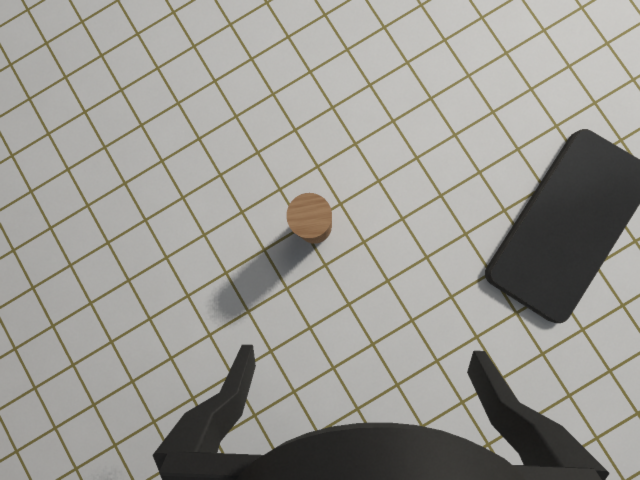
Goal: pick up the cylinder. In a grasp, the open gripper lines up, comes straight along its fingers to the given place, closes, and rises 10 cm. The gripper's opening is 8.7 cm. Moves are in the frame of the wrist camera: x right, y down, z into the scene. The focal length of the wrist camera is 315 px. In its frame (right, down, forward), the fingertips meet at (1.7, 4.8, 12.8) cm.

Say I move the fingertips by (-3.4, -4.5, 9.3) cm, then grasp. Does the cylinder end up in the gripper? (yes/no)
no

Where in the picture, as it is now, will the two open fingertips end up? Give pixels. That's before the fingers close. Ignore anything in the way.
(234, 243) and (357, 245)

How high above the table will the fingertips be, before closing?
4.5 cm
